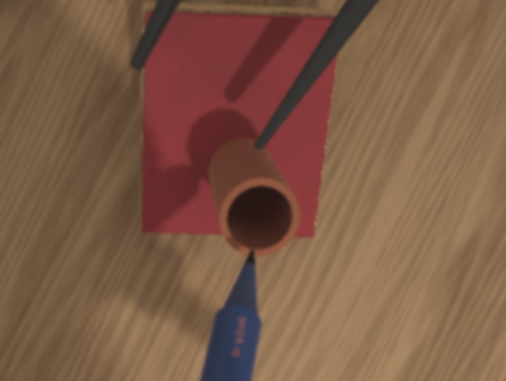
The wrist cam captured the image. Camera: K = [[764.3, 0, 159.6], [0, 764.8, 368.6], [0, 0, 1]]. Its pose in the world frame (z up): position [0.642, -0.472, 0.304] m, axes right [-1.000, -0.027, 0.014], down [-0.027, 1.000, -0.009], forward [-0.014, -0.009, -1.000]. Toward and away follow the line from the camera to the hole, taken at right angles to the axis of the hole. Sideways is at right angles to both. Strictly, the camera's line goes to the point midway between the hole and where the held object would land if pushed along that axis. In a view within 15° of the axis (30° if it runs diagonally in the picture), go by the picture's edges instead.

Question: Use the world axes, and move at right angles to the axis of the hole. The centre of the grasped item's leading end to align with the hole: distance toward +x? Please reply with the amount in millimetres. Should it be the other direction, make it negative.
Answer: -2.7
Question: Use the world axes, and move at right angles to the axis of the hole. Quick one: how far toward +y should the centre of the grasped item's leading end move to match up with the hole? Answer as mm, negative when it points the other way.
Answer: -6.2
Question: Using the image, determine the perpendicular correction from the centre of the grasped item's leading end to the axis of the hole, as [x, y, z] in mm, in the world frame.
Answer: [-2.7, -6.2, 3.4]
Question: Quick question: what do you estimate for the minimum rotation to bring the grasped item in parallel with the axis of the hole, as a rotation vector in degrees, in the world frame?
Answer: [24, -10, 6]
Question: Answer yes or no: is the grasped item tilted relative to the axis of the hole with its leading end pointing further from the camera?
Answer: No
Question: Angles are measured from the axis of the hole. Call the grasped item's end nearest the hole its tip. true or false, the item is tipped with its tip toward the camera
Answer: true
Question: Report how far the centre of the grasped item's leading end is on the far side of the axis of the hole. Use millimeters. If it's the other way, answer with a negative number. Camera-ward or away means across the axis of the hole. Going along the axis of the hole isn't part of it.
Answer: 5.4
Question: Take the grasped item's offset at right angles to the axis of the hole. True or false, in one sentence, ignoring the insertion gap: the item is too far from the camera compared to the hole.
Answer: True, it is too far from the camera.
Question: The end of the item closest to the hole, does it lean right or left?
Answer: It leans right.
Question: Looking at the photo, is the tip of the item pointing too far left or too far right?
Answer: It's pointing too far right.
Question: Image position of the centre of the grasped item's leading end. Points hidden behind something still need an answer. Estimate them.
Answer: [252, 251]
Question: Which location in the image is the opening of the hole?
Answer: [259, 218]
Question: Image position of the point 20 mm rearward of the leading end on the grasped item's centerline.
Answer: [242, 299]
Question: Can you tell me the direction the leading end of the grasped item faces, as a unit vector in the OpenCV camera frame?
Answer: [0.21, -0.77, 0.60]
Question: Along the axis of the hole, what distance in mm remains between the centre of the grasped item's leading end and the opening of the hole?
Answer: 10.3 mm
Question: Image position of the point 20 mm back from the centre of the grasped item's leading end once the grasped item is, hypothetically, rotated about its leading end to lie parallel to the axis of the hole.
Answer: [260, 275]
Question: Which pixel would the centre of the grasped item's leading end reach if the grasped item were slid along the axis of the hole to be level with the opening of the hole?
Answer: [248, 240]
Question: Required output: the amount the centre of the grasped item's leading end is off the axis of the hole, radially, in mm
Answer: 7.5 mm
